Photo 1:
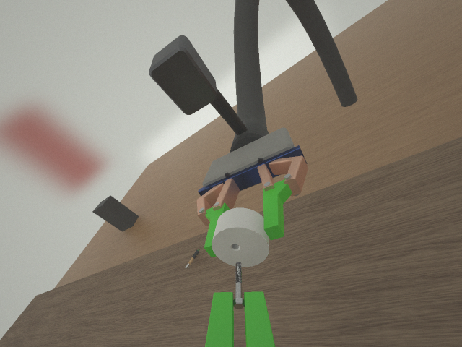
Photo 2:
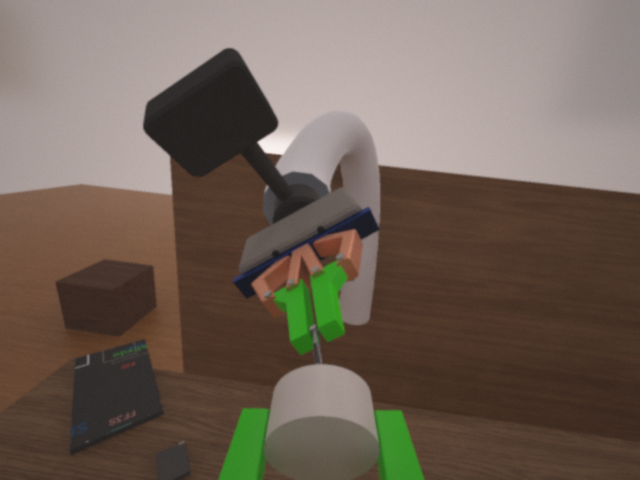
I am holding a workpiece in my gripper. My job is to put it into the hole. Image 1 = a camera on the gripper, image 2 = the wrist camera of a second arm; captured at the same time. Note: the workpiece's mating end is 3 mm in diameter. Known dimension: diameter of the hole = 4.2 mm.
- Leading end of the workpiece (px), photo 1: [238, 263]
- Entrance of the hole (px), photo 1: [235, 247]
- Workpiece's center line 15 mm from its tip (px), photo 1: [238, 293]
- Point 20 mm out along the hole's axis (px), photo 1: [230, 281]
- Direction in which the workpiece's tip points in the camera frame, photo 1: [0.03, -0.49, 0.87]
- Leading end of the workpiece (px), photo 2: [318, 366]
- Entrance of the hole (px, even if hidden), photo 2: [328, 395]
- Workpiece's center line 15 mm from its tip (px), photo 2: [316, 337]
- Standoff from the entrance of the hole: 11.2 mm
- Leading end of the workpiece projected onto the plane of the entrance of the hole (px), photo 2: [317, 395]
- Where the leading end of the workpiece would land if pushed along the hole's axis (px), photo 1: [240, 245]
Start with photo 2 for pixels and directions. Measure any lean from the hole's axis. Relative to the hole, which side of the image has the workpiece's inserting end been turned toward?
Right
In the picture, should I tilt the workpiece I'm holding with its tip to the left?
Yes
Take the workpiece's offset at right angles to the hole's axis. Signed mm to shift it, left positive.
-3.4 mm
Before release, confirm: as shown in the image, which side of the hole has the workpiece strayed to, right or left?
Left
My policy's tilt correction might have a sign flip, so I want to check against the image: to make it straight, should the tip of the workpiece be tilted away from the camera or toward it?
The tip should be tilted away from the camera.
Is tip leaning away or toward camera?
toward
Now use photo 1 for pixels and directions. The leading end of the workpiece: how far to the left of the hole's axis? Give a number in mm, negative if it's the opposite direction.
-2.8
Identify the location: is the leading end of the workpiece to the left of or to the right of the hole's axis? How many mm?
Right, 2.8 mm
